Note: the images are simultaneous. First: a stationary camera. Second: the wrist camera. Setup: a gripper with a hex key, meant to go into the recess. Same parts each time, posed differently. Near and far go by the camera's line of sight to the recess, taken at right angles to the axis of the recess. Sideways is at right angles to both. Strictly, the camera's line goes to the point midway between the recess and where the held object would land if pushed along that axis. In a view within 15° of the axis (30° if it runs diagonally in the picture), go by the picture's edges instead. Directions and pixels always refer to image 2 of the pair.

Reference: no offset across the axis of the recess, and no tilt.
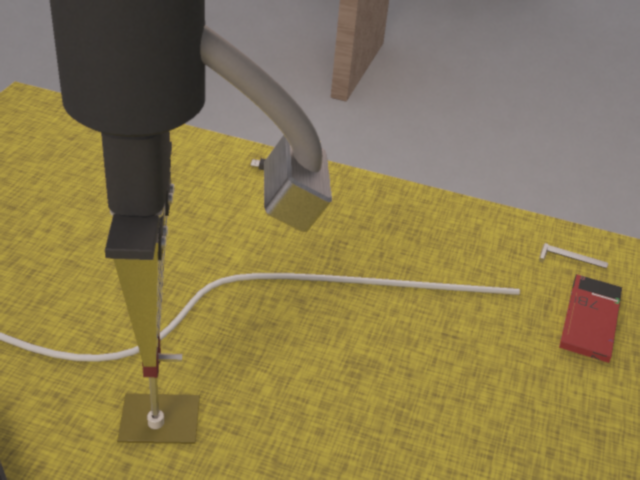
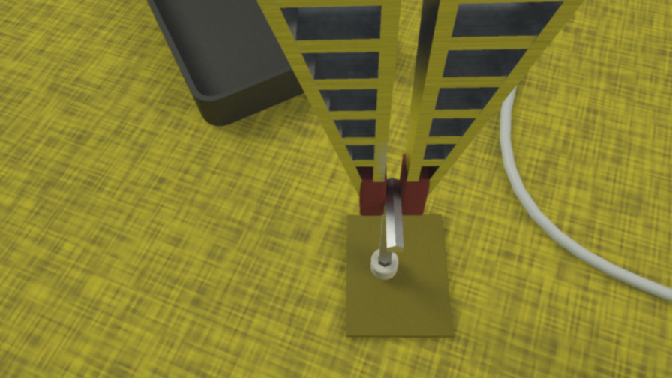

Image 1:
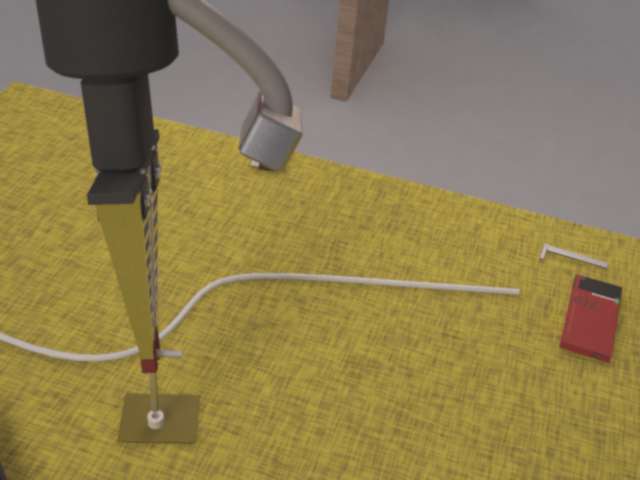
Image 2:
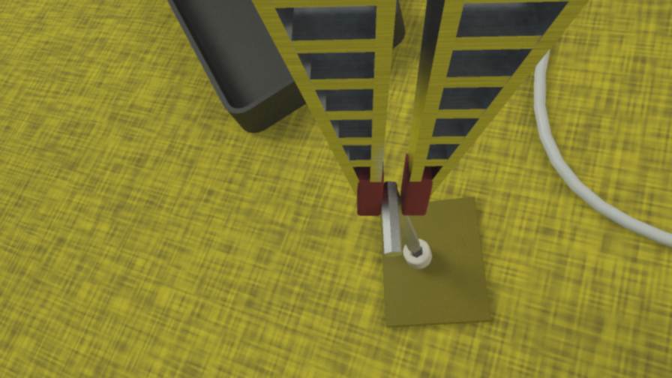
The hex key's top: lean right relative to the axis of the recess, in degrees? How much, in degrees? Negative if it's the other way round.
0.0
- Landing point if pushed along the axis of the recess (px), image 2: [416, 251]

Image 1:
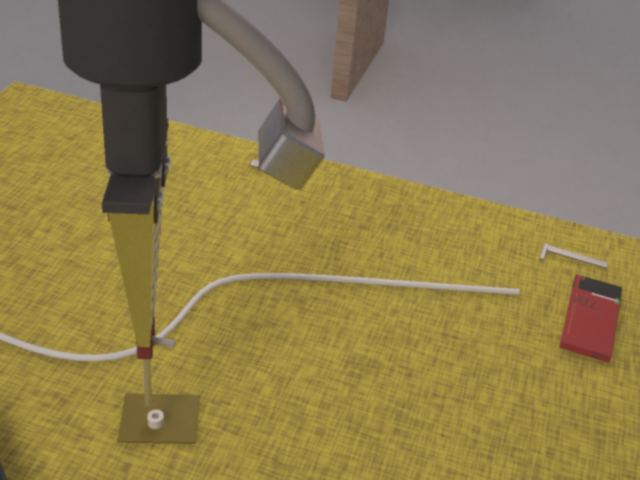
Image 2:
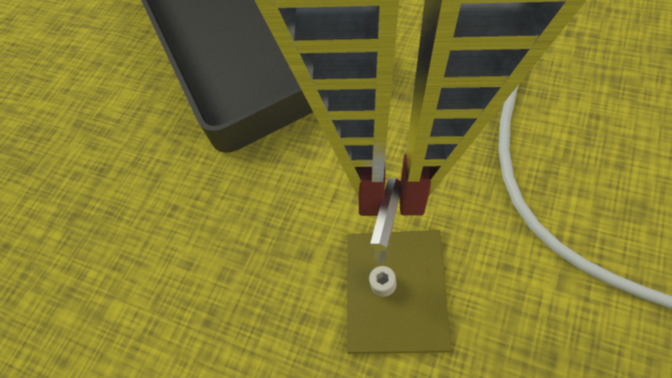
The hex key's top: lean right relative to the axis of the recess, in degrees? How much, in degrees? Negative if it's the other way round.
8.0
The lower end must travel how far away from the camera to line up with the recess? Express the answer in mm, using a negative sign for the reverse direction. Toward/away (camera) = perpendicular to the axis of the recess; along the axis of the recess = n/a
-3.8
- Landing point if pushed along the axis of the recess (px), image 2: [381, 268]

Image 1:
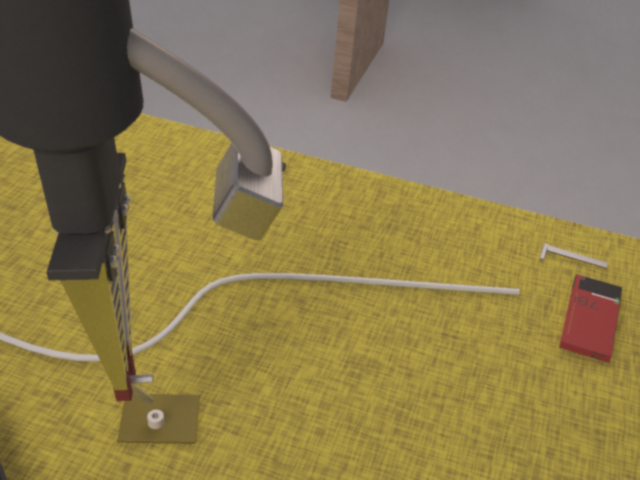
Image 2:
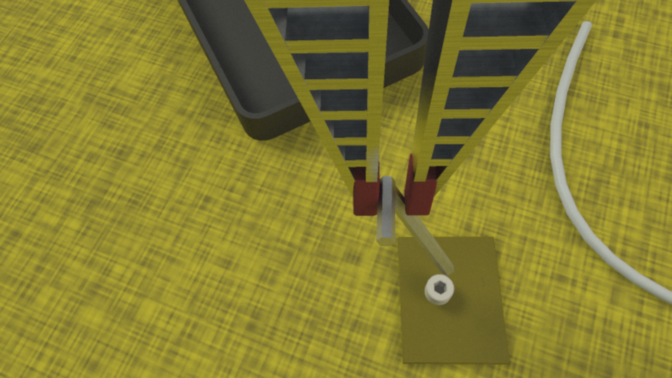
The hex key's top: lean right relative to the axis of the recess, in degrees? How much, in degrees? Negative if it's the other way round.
-29.9
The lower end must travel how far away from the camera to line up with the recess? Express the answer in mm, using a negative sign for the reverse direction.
-3.0
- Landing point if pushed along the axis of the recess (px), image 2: [442, 279]
